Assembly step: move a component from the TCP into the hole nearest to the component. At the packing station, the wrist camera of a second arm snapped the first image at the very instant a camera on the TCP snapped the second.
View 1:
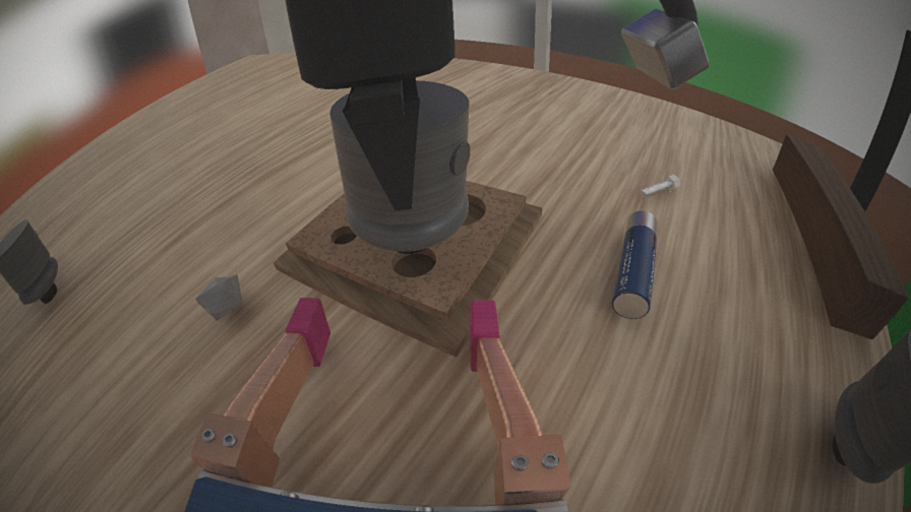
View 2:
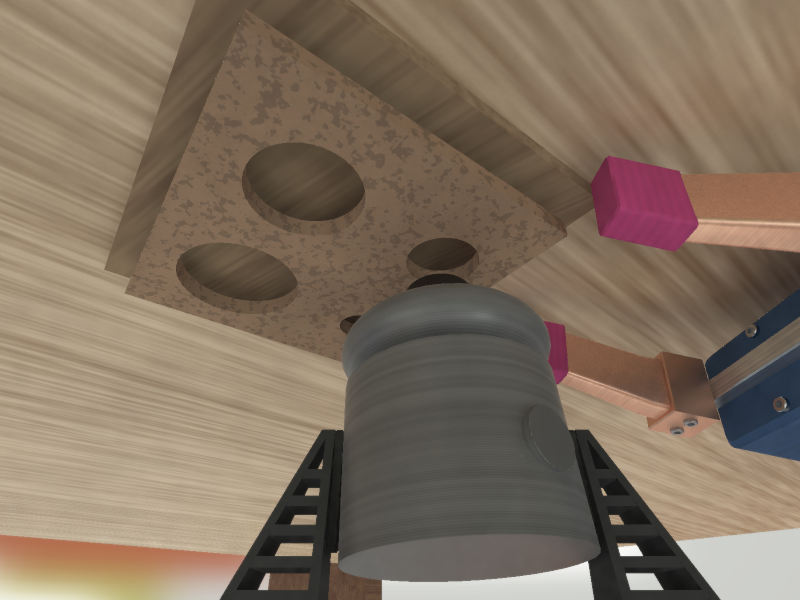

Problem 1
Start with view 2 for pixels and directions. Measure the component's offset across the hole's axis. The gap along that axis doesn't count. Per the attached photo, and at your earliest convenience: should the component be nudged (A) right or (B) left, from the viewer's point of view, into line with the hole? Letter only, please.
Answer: A

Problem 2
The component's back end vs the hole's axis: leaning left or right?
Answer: Right

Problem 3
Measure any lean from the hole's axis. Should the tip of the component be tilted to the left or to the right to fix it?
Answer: The tip should be tilted to the right.

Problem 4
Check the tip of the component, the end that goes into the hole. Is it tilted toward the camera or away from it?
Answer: Away from it

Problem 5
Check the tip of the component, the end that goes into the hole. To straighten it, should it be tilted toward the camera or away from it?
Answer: Toward the camera
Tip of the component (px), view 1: [409, 239]
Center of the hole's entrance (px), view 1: [413, 260]
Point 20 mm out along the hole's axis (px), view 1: [407, 227]
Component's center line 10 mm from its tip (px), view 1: [408, 222]
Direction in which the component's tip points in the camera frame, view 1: [-0.02, 0.70, 0.71]
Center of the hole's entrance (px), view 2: [442, 262]
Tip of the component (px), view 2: [438, 295]
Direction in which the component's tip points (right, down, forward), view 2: [-0.03, -0.78, 0.62]
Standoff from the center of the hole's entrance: 12 mm
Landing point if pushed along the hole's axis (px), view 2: [436, 262]
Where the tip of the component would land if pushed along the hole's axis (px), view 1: [413, 258]

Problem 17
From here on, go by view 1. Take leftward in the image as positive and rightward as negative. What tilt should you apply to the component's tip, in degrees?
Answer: -3°

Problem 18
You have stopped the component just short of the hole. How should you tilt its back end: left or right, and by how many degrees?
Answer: Left, 3°
